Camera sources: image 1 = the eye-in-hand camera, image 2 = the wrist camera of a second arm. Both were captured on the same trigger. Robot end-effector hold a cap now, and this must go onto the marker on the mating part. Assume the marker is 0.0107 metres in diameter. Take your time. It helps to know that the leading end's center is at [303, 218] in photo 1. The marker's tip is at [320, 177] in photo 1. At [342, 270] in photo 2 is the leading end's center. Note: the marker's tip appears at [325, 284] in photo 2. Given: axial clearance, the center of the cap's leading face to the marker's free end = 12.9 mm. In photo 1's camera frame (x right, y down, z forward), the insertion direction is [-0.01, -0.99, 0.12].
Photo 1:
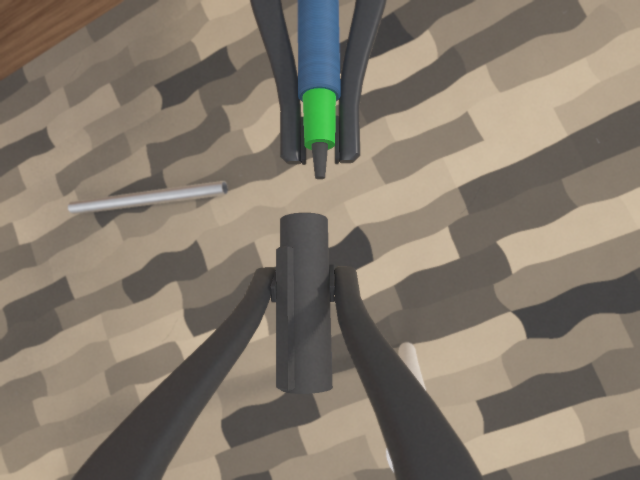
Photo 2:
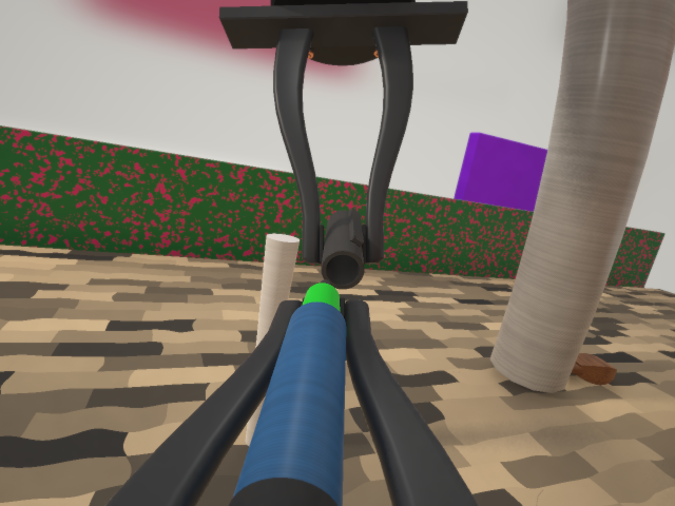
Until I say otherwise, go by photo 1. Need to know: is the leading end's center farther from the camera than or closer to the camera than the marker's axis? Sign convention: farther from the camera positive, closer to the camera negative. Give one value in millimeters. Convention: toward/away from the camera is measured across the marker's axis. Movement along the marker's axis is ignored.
0.5

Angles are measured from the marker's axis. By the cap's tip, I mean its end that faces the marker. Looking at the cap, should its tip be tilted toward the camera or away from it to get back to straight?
toward

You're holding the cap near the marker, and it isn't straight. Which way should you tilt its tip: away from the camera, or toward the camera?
toward

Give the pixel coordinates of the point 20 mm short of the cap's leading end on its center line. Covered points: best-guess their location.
[304, 283]

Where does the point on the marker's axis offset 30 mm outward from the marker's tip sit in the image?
[321, 274]

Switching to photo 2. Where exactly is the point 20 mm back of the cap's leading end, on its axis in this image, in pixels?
[342, 249]

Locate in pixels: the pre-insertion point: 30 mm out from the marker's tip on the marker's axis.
[330, 254]

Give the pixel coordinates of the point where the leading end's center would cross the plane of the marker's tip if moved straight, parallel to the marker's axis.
[341, 285]

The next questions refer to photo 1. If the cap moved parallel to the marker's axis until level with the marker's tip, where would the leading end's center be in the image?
[303, 178]
